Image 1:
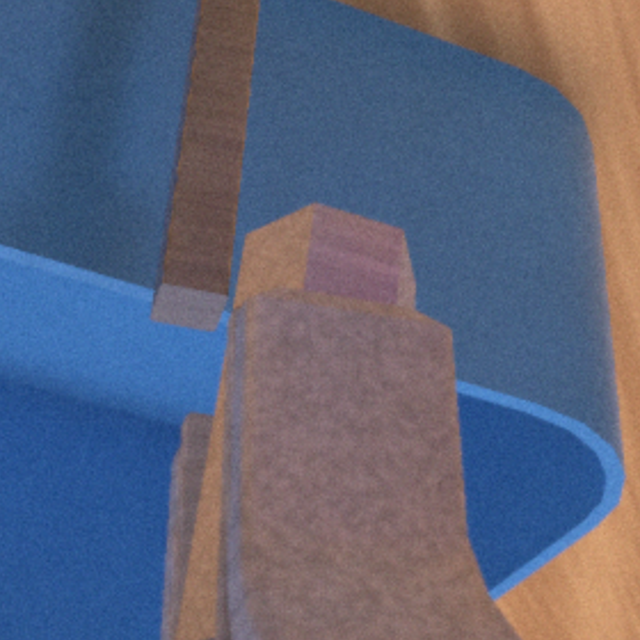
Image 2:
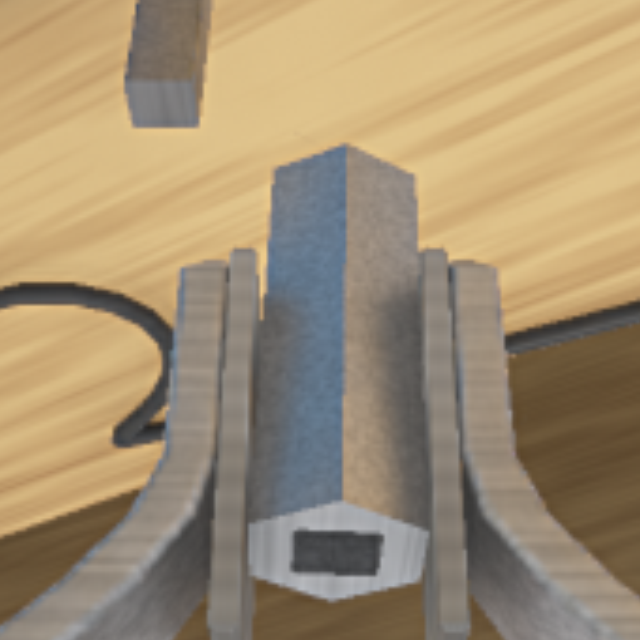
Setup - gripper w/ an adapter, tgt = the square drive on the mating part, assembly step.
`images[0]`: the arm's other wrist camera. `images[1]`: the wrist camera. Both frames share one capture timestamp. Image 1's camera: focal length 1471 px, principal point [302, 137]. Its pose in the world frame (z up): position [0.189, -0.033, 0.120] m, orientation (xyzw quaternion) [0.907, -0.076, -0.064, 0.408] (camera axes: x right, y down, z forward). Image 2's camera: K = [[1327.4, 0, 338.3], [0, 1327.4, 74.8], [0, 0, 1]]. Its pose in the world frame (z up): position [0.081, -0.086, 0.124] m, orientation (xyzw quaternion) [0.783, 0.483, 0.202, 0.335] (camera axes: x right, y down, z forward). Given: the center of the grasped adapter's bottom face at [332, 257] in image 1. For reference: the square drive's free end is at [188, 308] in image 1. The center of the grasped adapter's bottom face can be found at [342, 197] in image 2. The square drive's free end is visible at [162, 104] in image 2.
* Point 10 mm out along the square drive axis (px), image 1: [176, 401]
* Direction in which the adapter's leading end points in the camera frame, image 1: [0.11, -0.74, 0.66]
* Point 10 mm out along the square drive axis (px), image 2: [150, 189]
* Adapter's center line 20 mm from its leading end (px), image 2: [339, 376]
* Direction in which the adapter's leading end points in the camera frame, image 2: [0.01, -0.68, 0.73]
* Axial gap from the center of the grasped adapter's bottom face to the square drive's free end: 3.4 mm
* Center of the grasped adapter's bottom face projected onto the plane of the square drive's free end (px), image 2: [342, 169]
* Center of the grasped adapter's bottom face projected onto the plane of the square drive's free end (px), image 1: [333, 225]

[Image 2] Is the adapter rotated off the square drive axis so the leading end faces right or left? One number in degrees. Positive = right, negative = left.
1

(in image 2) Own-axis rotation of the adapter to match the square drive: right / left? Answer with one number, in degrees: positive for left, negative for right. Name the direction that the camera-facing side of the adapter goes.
5

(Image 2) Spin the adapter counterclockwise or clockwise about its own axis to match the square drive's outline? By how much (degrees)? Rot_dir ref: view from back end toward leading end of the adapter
5 deg counterclockwise

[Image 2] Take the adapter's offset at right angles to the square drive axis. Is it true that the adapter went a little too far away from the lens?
Yes

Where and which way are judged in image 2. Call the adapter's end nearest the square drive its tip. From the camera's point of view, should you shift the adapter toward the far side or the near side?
The near side

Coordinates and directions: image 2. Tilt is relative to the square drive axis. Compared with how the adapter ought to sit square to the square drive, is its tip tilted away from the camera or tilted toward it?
Away from the camera

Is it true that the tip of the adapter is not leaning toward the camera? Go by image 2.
Yes

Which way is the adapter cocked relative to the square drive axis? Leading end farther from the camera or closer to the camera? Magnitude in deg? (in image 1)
0 deg
